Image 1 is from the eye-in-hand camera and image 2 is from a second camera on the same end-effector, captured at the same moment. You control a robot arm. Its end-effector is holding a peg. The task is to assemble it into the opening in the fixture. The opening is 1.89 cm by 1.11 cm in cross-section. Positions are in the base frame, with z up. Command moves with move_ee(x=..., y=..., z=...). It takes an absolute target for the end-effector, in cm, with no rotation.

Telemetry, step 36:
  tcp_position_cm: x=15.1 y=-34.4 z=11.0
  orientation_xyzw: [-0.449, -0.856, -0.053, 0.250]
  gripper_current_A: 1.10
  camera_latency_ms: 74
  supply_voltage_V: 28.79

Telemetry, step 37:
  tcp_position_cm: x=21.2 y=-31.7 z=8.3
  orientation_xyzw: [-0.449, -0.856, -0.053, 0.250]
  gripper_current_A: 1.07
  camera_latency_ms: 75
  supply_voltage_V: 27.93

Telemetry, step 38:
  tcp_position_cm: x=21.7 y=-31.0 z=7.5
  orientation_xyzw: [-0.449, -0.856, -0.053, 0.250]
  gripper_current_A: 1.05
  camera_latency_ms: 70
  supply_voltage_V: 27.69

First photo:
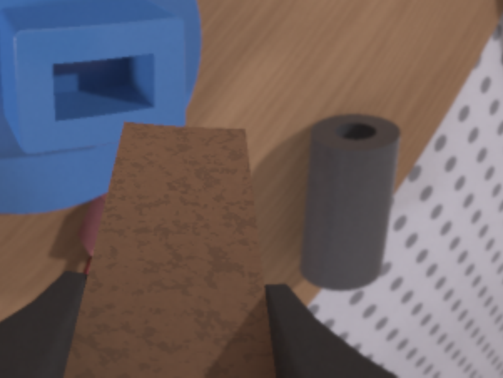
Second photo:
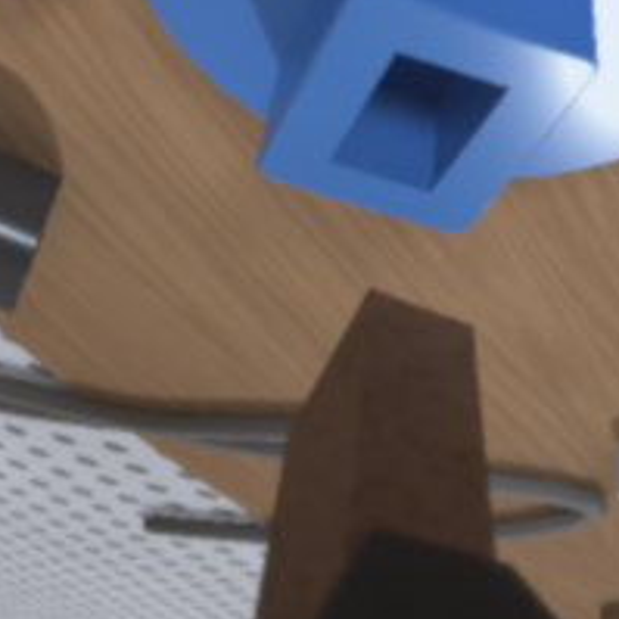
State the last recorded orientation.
[-0.449, -0.856, -0.053, 0.250]
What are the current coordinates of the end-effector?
x=21.7 y=-31.0 z=7.5
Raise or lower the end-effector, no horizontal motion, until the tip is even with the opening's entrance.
move_ee(x=21.7, y=-31.0, z=4.9)
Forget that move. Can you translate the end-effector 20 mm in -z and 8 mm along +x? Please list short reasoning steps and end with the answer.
Now at x=21.7 y=-31.0 z=7.5
Move by x=0.8 y=0.0 z=-2.0
x: 21.7 + 0.8 = 22.5
y: -31.0 + 0.0 = -31.0
z: 7.5 - 2.0 = 5.5
=> move_ee(x=22.5, y=-31.0, z=5.5)
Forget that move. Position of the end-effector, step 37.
x=21.2 y=-31.7 z=8.3
